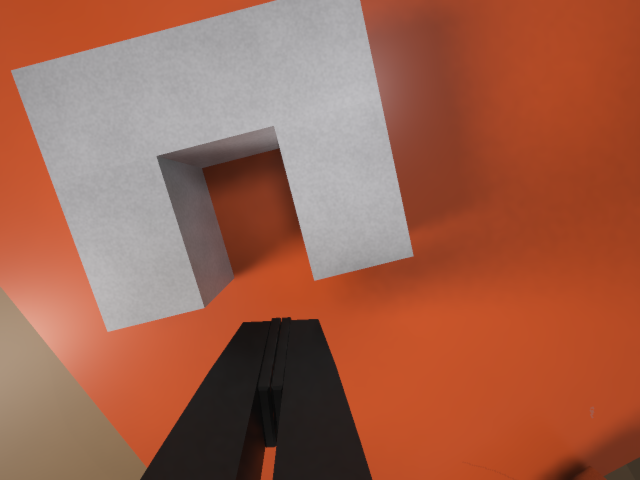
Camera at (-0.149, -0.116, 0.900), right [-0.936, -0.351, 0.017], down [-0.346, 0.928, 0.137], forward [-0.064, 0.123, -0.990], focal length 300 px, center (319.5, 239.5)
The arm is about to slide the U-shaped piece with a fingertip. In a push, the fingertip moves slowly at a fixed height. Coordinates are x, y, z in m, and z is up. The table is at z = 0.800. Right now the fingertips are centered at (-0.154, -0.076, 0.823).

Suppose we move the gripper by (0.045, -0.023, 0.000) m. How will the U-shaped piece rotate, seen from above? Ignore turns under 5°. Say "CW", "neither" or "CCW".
CW

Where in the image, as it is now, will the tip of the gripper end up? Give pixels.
(147, 204)

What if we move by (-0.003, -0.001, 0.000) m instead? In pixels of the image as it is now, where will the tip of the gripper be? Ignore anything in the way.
(296, 342)
